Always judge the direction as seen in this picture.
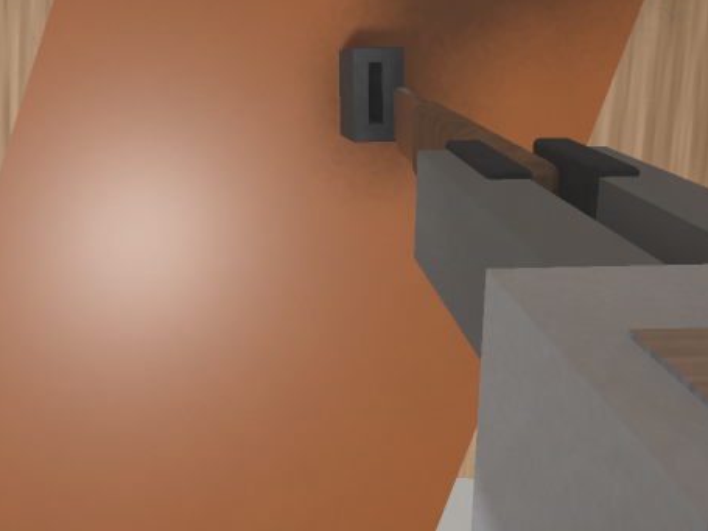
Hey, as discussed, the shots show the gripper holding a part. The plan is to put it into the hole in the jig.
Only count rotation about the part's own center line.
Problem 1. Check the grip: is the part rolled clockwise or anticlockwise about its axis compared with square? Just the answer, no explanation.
Anticlockwise
